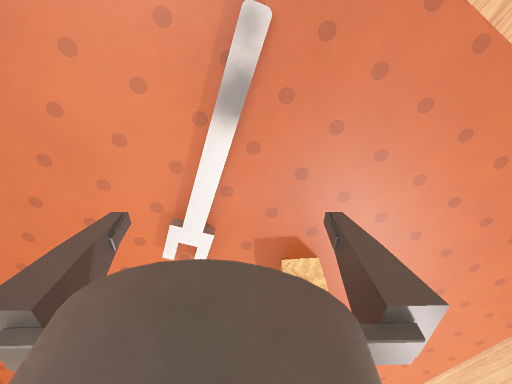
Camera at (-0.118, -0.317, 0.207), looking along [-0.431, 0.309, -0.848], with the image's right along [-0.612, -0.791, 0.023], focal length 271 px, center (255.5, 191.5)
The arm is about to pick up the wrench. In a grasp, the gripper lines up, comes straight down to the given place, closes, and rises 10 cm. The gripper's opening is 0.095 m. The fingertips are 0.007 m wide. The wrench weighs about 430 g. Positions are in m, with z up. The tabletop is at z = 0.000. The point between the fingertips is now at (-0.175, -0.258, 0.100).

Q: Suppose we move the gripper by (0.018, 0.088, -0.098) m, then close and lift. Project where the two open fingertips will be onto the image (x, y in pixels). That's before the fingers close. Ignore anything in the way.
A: (89, 186) and (199, 186)

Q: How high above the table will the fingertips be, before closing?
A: 0.002 m

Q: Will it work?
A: No

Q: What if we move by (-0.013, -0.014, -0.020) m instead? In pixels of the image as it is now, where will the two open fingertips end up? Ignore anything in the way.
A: (178, 197) and (348, 197)

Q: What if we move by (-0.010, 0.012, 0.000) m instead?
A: (131, 241) and (314, 240)

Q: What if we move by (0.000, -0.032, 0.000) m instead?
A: (175, 182) and (383, 182)
